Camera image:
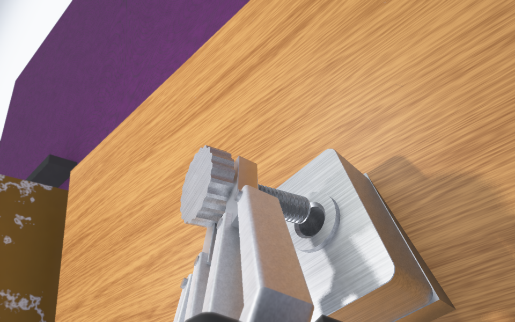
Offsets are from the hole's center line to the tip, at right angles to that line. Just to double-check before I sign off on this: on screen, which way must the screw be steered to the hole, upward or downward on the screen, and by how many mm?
Downward, 2.4 mm
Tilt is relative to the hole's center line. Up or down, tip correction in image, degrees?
Down 14.6°
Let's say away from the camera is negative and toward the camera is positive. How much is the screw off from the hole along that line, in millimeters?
-5.3 mm
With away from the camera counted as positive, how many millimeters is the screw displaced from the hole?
5.3 mm
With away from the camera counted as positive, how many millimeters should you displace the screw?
-5.3 mm
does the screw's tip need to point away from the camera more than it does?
yes
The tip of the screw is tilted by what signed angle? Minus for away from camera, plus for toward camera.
+6.5°
